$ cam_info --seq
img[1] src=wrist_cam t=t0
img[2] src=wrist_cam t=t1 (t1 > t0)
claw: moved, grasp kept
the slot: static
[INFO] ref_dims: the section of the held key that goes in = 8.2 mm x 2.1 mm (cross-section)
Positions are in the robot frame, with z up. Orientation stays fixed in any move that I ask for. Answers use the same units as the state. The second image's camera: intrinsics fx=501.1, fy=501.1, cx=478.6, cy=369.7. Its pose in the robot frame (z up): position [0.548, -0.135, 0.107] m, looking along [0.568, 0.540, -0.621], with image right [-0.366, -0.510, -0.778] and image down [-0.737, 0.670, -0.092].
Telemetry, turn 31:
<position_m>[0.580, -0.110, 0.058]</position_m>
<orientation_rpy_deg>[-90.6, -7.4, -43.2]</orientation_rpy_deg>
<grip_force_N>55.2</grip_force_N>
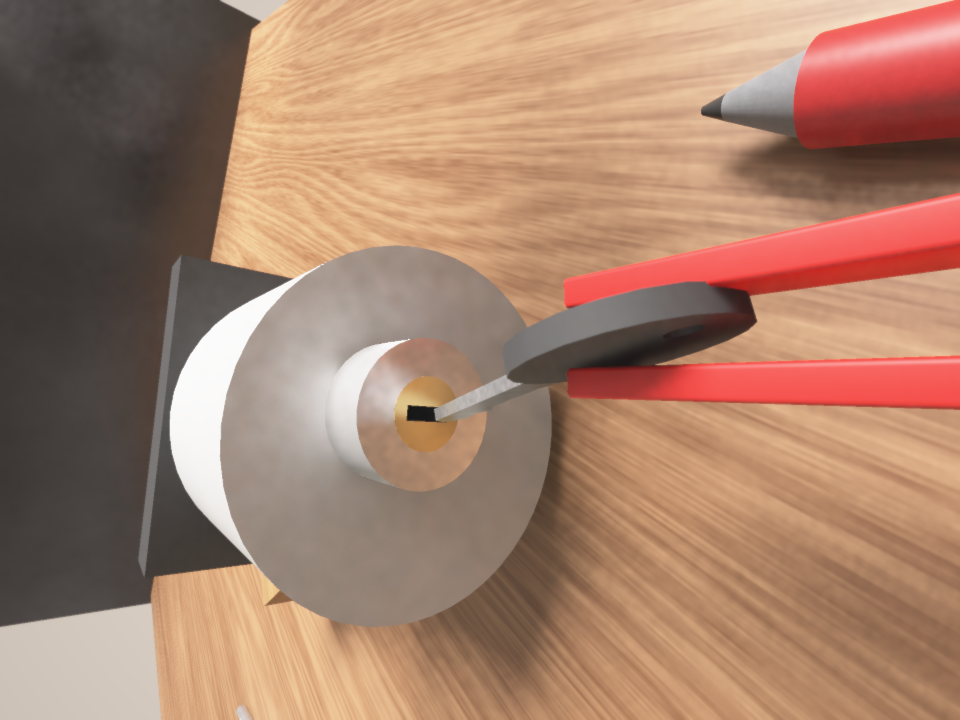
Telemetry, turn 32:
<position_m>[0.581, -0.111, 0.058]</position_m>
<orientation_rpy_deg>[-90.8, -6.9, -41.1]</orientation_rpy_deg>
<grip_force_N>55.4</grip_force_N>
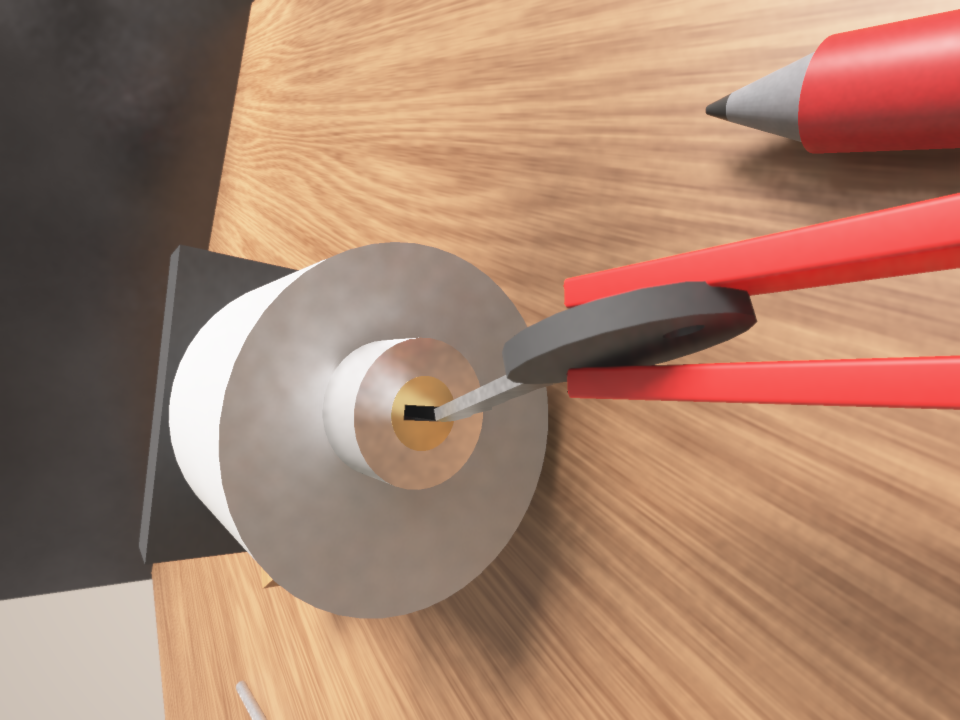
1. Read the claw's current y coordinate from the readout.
-0.111

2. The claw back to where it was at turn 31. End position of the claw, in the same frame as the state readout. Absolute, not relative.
[0.580, -0.110, 0.058]

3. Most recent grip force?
55.4 N
